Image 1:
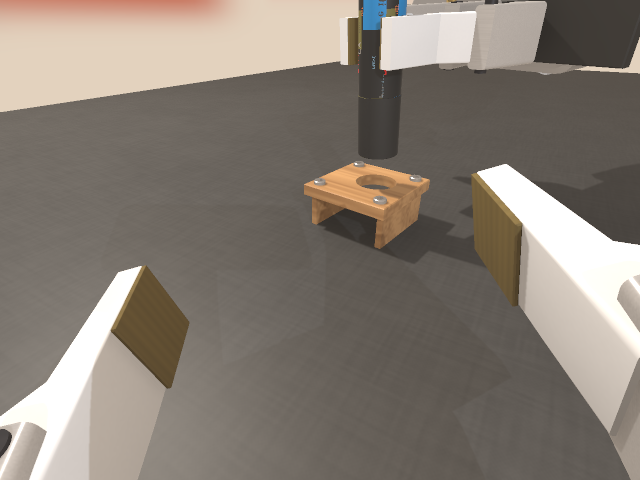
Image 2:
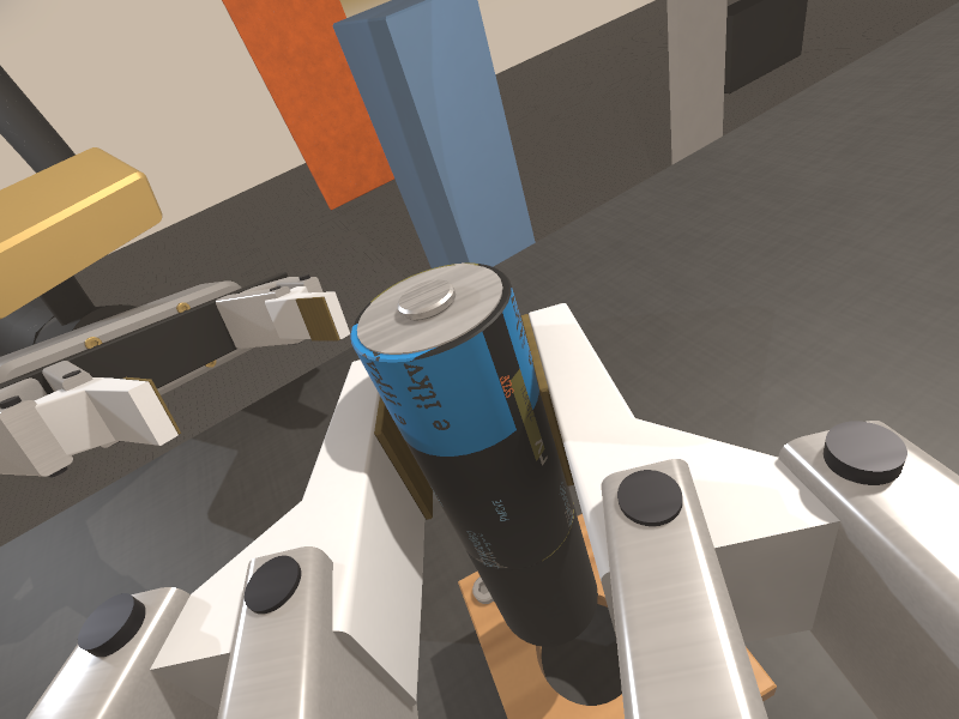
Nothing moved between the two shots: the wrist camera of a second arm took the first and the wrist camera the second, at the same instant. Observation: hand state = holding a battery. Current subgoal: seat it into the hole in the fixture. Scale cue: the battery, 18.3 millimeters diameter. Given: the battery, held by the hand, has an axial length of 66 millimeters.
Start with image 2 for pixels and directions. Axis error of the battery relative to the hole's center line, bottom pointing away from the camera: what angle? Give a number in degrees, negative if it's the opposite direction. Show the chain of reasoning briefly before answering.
If it were straight, the battery would be seen about 24° from end-on
It's seen about 28° from end-on
Its upper end leans 28 - 24 = 4° away from the camera, so its bottom points toward the camera
Answer: -4
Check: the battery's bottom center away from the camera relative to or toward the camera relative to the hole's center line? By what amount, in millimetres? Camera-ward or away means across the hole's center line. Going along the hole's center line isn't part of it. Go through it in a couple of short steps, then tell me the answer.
Image 2: bottom at (548, 594), hole at (586, 644)
Image 1: bottom at (377, 153), hole at (376, 181)
Let g be the gap along the axis, d the offset away from image 2's camera, and s the offset to the right in image 2
s ≈ -2.9 mm
In image 2 it looks 9.6 mm out along the axis: 0.32 g + 0.95 d + 0.04 s = 9.6
In image 1 it looks 13.1 mm out along the axis: 0.93 g - 0.3 d + 0.2 s = 13.1
Solving: g = 16.2 mm, d = 4.8 mm
Answer: away, 4.8 mm
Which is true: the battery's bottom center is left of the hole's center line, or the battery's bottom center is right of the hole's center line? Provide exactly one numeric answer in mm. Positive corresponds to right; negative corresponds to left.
-2.9
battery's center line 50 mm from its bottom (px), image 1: (381, 30)
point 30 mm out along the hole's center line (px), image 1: (381, 120)
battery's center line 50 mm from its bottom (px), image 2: (469, 402)
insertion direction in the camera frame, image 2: [0.27, 0.72, 0.64]
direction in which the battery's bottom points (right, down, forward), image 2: [0.28, 0.76, 0.58]
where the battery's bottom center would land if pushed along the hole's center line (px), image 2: (562, 626)
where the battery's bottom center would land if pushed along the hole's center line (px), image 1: (374, 185)
